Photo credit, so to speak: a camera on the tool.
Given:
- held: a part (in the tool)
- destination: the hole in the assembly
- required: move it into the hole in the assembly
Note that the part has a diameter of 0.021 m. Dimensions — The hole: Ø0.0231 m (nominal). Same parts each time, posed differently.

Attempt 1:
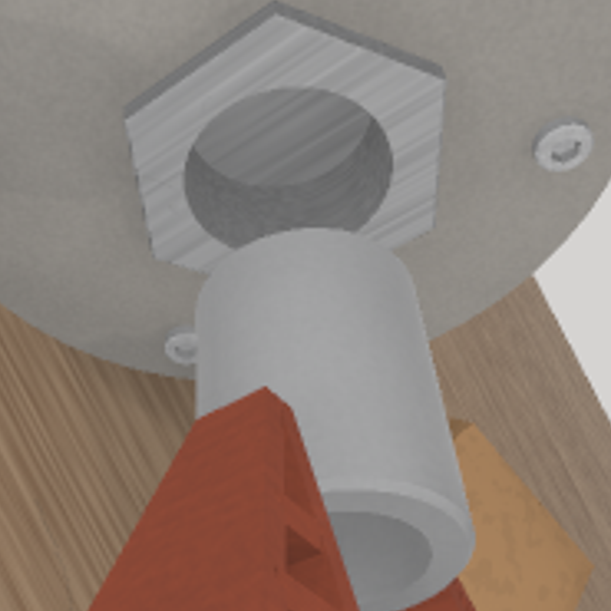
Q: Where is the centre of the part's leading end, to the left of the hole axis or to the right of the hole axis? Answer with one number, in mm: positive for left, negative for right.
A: 0
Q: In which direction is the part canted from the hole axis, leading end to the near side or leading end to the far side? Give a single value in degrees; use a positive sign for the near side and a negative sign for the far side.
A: 0
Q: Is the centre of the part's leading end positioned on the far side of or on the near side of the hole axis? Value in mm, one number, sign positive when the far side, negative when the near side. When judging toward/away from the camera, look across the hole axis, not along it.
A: 0

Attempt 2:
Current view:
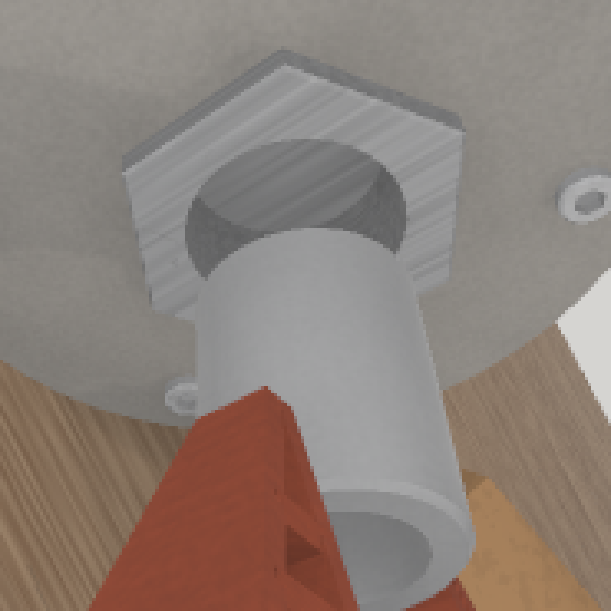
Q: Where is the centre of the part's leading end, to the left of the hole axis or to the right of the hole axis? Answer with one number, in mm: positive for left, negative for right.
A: 0
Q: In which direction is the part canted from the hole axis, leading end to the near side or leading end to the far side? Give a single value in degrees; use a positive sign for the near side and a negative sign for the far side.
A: 0
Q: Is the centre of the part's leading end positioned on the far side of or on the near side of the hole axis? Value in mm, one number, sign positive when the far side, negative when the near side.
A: 0
